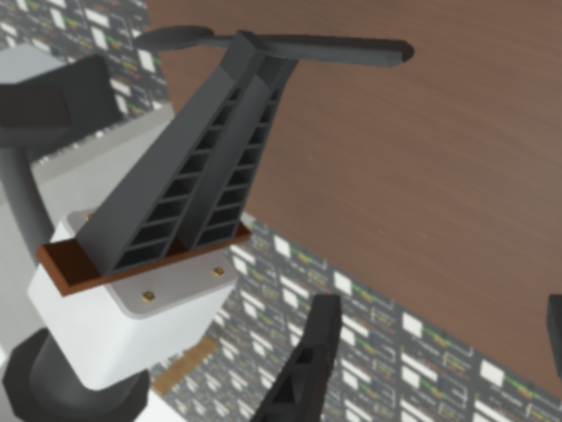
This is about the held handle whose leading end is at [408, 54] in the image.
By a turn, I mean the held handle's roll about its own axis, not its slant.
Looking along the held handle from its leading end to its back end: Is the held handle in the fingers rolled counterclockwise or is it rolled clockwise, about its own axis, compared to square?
counterclockwise
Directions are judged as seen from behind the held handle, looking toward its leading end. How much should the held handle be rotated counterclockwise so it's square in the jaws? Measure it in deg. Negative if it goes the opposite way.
+26
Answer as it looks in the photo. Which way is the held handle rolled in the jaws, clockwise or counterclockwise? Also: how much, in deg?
26° counterclockwise
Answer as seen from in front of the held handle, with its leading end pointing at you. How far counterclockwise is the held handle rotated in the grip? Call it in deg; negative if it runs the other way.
+26
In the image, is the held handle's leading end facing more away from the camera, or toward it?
toward
